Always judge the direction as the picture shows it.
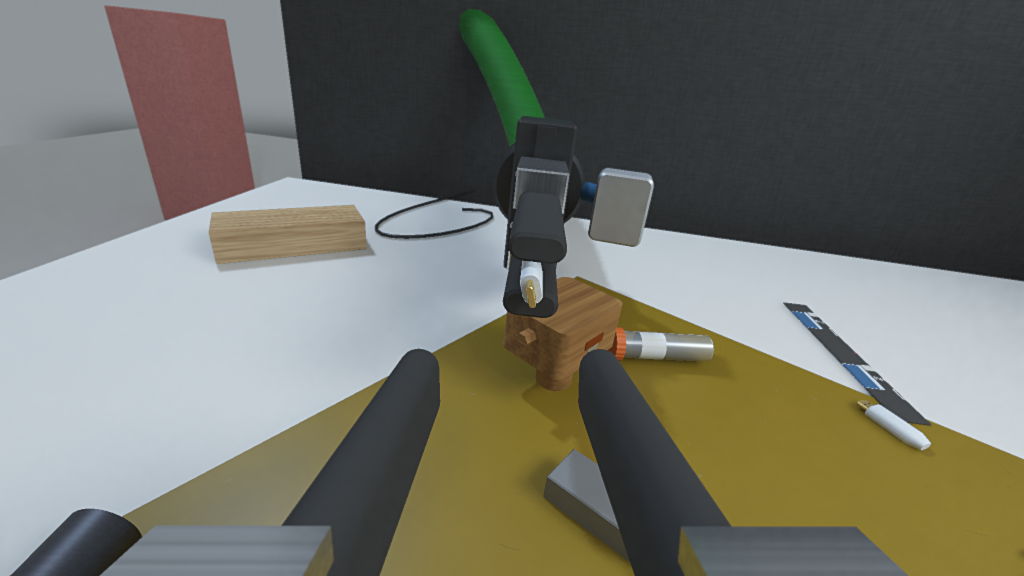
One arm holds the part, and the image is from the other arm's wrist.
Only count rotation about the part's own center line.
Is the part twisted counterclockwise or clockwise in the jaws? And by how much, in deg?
16.8° counterclockwise

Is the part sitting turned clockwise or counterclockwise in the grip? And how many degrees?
16.8° counterclockwise
